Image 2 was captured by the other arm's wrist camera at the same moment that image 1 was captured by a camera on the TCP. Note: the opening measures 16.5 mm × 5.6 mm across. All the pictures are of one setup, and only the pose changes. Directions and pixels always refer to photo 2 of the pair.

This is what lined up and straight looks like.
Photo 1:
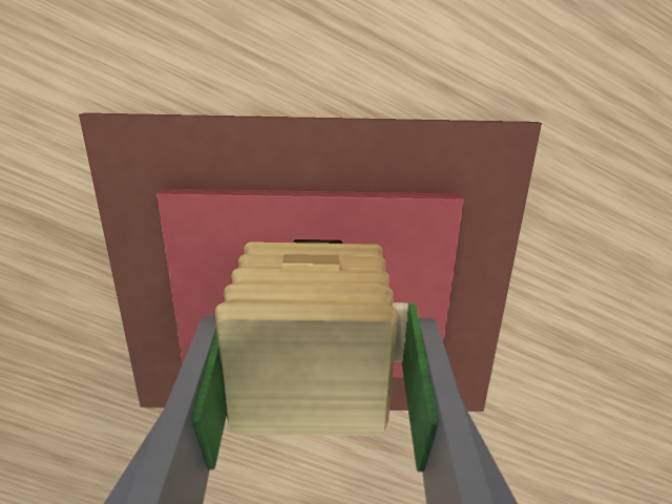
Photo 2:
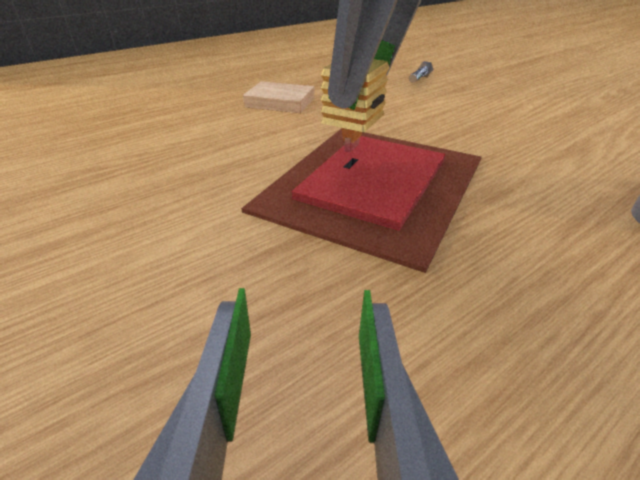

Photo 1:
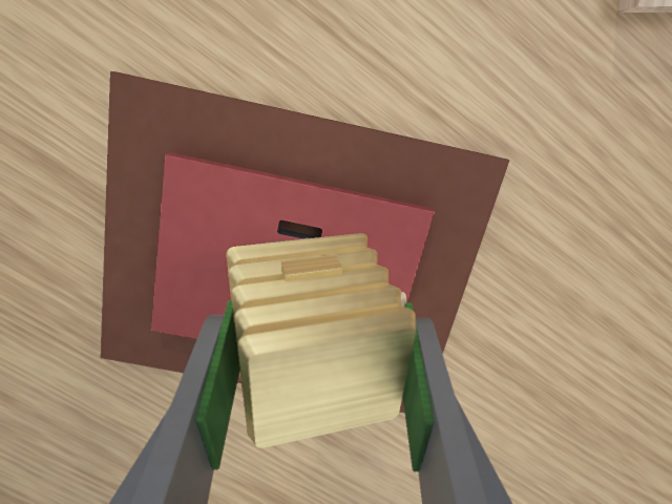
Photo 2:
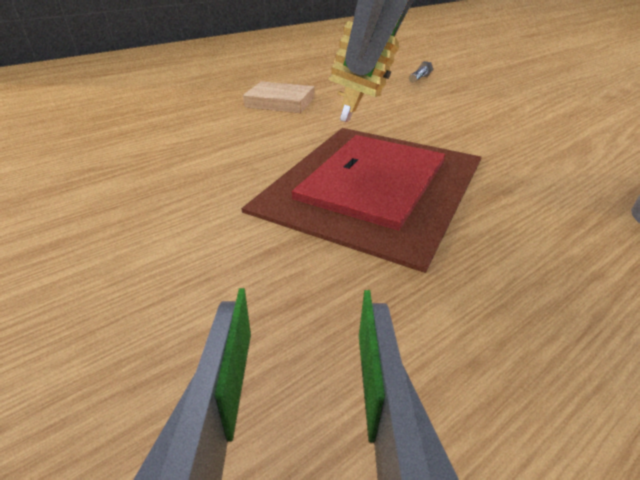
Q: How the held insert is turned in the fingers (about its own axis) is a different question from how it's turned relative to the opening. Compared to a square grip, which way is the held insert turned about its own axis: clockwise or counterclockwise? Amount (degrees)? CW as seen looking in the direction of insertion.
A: Clockwise, 2°
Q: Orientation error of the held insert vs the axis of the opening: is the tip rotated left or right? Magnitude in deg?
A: Left, 17°
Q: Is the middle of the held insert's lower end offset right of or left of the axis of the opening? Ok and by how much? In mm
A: Left, 5.5 mm
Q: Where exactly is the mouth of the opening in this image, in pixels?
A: (351, 163)
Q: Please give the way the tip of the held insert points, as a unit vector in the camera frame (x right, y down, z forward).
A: [-0.31, 0.86, 0.42]

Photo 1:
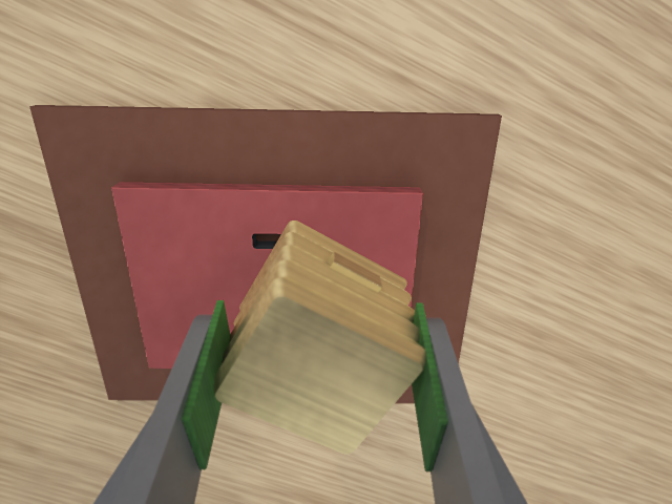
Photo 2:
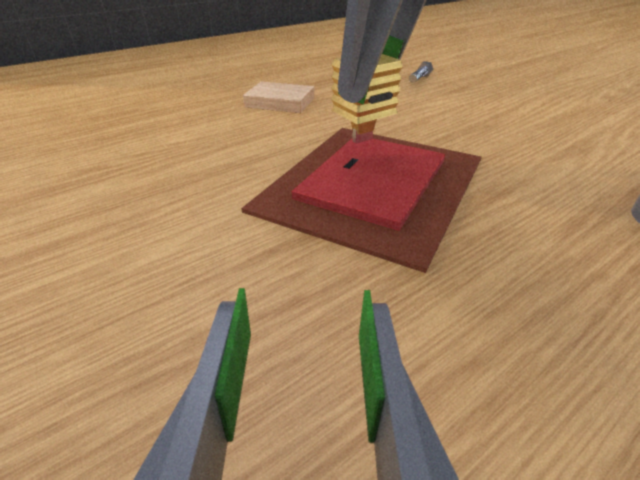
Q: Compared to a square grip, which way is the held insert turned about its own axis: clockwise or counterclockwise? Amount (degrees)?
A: Clockwise, 29°
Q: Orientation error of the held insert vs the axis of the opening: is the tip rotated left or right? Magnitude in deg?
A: Right, 1°
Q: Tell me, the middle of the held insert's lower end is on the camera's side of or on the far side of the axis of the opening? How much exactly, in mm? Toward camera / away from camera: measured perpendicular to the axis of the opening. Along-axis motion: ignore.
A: Far side, 14.3 mm
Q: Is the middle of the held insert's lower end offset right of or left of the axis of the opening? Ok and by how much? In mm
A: Right, 7.3 mm
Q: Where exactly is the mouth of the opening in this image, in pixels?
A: (351, 163)
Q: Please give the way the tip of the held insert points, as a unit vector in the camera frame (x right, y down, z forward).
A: [0.01, 0.79, 0.61]

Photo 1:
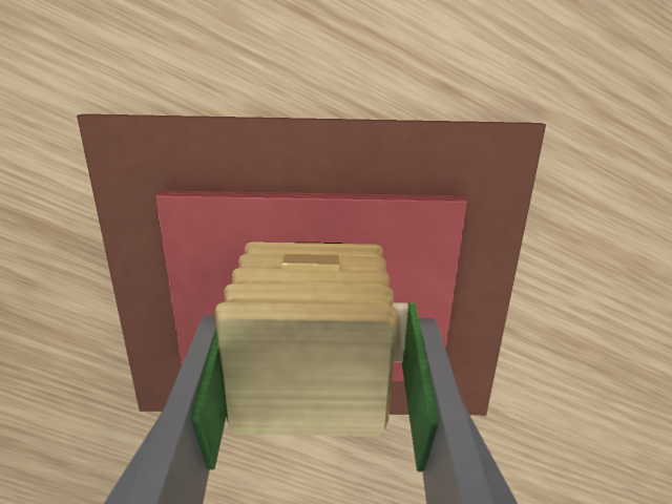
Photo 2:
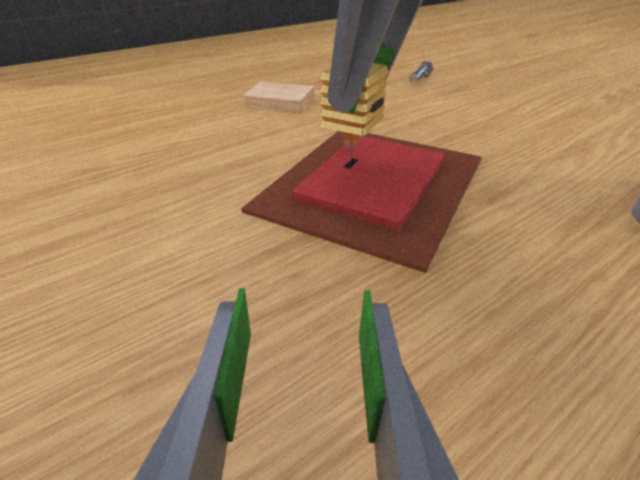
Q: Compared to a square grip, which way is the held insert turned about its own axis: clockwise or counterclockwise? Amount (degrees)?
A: 0°
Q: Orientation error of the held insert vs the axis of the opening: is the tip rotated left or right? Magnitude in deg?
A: 0°
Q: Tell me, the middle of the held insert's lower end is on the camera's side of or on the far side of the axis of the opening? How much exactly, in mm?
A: Camera's side, 0.3 mm
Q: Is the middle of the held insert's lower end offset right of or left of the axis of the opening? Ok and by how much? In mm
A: Left, 0.1 mm
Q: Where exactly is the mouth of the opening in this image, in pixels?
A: (351, 163)
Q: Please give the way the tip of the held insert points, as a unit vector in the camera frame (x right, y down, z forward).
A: [0.00, 0.79, 0.62]

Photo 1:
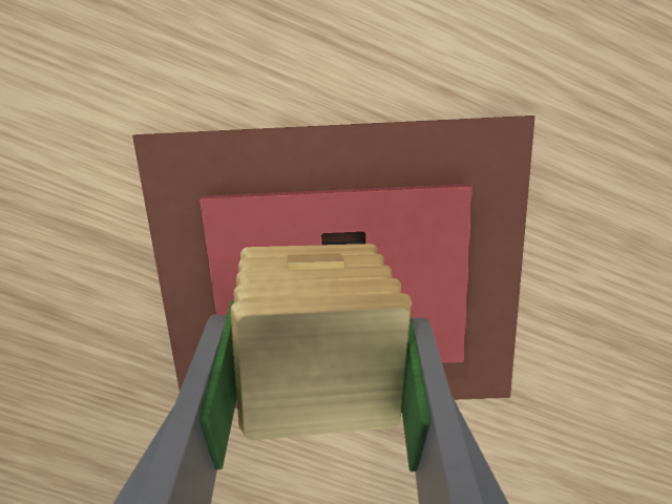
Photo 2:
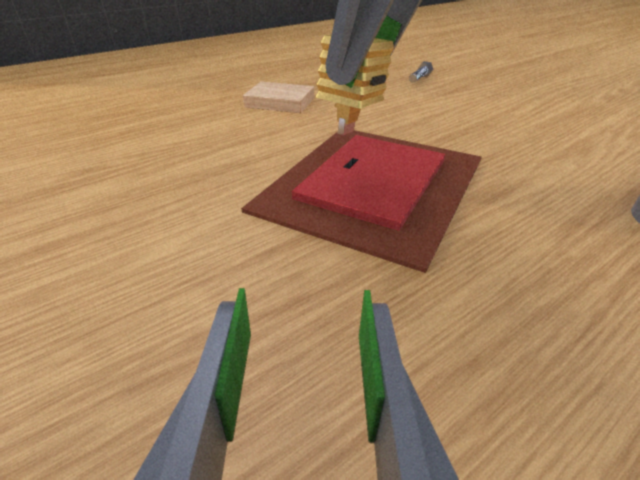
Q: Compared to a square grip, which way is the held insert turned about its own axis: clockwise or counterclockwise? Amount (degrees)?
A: 0°
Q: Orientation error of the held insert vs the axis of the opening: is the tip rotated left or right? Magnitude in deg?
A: Left, 6°
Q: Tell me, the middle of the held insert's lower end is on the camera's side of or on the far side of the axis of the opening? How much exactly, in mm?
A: Camera's side, 11.9 mm
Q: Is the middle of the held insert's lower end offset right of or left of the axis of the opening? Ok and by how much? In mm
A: Left, 4.4 mm
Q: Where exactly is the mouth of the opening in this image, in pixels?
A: (351, 163)
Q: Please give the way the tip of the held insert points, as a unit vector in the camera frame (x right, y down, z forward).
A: [-0.11, 0.84, 0.53]
